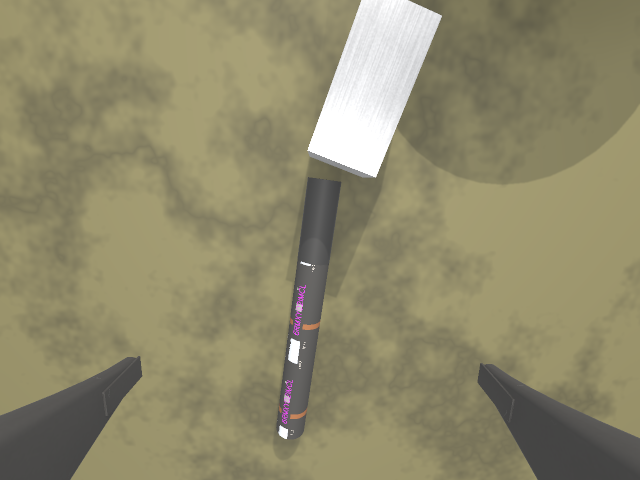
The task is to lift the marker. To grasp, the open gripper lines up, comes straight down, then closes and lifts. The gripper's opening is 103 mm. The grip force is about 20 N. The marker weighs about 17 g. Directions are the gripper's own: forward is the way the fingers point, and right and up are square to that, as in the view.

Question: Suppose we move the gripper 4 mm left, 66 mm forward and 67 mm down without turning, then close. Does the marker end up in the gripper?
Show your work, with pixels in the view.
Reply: Open fingertips: [213, 399] and [394, 402]
Their height above the table: 5 mm
Way in: clear.
The fingers overlap it by 11 mm from their tips.
Width at the pads: 15 mm
Once gripped, the pads press on it head-on.
Weight: about 17 g
Center of mass: [306, 314], 55 mm horizontally from the middle of where it's gripped
The pads can hold that.
Answer: Yes

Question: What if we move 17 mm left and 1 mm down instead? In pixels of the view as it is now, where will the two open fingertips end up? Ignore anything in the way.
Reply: [83, 367] and [422, 374]

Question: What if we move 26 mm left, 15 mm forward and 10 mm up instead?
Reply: [87, 311] and [387, 318]

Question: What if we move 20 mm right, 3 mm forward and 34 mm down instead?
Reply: [216, 451] and [519, 456]

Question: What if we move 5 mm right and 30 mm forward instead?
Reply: [195, 320] and [450, 325]
